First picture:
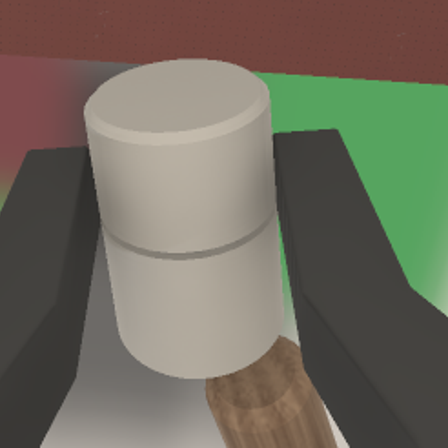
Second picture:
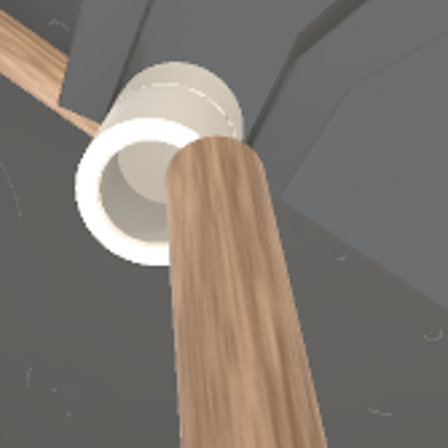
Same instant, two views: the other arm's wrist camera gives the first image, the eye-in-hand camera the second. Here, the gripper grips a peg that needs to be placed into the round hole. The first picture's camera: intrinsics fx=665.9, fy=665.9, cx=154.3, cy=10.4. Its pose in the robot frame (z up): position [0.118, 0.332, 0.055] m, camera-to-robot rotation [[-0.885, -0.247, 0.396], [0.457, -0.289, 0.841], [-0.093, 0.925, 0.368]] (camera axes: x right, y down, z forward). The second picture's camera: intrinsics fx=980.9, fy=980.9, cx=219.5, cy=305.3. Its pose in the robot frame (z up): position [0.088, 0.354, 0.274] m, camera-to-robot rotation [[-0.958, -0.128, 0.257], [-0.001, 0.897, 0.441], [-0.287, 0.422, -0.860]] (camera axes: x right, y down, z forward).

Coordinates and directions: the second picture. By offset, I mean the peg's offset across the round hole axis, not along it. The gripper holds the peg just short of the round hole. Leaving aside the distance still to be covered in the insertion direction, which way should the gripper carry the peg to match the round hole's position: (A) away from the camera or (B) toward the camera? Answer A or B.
A

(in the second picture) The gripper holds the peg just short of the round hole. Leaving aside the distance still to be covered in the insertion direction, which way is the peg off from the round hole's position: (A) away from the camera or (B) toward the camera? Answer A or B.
B

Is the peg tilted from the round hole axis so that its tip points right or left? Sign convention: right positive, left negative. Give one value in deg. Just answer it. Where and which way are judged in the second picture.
-11

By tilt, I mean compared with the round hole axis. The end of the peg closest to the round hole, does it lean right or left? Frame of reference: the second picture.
It leans left.

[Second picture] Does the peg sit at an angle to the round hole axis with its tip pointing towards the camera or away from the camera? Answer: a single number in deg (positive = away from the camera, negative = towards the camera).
-6

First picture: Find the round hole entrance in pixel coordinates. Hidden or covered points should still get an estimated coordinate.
(199,309)

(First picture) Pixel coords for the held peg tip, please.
(254,370)

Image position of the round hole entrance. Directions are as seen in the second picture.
(153,194)

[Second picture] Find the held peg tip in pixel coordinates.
(214,175)

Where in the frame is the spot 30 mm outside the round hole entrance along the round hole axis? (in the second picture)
(123,276)

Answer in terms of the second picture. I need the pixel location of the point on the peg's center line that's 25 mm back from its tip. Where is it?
(227,266)

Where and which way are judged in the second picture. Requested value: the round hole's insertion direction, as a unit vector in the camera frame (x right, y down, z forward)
[0.07, -0.47, 0.88]

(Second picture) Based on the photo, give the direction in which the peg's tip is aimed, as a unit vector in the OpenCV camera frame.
[-0.08, -0.60, 0.80]

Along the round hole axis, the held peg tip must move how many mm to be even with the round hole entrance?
3.2 mm

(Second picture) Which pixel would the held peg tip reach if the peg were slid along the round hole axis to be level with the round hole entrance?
(215,168)

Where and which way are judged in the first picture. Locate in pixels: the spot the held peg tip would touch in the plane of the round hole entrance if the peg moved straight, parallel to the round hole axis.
(252,351)

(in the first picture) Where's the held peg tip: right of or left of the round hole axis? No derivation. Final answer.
right

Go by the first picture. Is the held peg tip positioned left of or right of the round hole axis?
right
